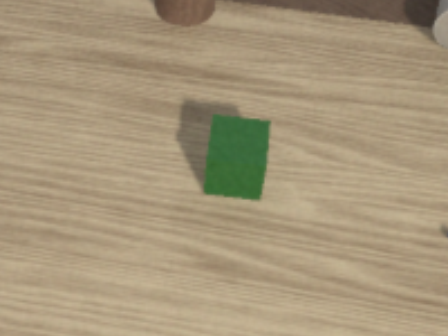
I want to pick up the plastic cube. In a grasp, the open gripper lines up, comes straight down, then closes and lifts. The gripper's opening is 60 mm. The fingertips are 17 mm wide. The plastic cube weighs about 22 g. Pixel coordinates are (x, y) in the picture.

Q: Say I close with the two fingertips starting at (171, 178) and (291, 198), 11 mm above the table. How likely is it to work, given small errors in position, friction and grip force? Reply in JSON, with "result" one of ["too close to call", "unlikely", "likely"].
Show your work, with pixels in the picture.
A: Way in: clear.
The fingers overlap it by 18 mm from their tips.
Width at the pads: 28 mm
Once gripped, the pads press on it head-on.
Weight: about 22 g
Center of mass: (236, 157), 13 mm horizontally from the middle of where it's gripped
The pads can hold that.
Answer: {"result": "likely"}
